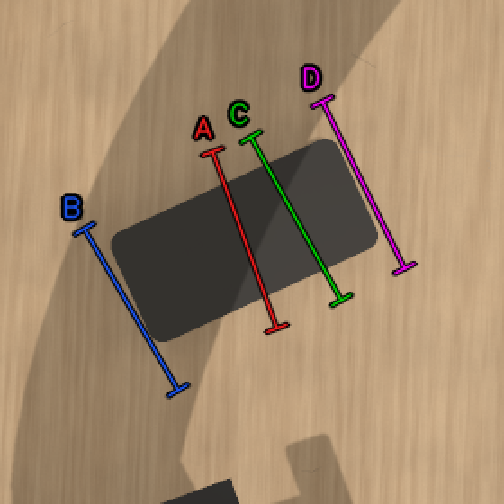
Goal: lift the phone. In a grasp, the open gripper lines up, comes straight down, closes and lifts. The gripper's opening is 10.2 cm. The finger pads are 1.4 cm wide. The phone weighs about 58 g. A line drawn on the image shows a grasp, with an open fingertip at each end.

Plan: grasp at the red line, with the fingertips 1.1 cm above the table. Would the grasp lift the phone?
No
